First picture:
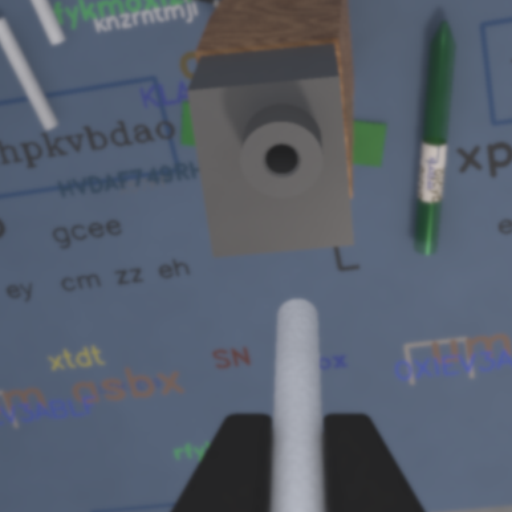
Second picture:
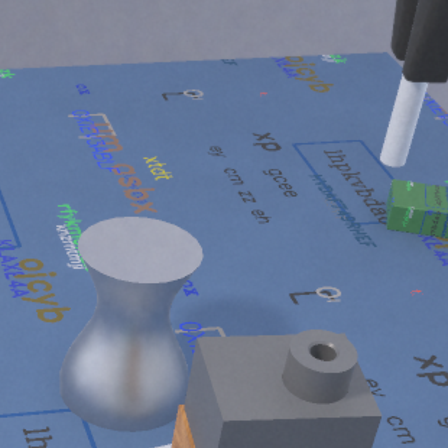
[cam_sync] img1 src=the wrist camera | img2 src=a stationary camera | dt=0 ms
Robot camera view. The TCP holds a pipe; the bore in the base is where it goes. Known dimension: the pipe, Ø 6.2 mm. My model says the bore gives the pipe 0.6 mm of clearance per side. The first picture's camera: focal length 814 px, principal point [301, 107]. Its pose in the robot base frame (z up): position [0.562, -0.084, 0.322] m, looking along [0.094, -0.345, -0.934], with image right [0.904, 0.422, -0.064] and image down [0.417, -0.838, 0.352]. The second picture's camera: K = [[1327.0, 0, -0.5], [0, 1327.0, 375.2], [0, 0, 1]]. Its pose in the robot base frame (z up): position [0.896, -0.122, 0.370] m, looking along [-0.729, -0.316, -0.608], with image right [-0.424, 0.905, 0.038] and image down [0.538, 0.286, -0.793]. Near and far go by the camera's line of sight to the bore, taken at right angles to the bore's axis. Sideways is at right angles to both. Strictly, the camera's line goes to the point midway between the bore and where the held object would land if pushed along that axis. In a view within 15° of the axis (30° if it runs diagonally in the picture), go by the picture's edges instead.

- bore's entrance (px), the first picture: [281, 160]
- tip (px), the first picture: [297, 316]
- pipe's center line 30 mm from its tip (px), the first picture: [297, 465]
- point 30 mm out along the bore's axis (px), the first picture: [278, 223]
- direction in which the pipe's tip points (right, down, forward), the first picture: [-0.01, -0.35, 0.94]
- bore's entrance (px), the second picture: [323, 350]
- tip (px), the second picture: [392, 160]
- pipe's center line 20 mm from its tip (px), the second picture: [412, 88]
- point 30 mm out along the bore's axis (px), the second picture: [346, 265]
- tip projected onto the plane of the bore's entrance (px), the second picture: [336, 359]
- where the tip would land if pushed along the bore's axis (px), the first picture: [297, 148]

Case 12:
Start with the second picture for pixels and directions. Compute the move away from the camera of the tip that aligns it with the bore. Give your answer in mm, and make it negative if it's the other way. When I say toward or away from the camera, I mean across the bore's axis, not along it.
2.4

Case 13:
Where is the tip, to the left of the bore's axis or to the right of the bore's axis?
right

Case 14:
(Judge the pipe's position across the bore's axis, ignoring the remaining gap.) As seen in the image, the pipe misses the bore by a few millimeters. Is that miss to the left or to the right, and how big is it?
To the right, 4.0 mm

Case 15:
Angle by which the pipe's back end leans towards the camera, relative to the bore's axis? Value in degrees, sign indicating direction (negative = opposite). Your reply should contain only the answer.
0

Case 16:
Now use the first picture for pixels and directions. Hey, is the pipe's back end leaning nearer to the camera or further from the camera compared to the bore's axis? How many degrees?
0°

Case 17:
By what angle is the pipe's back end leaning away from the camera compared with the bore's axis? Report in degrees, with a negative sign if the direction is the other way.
0
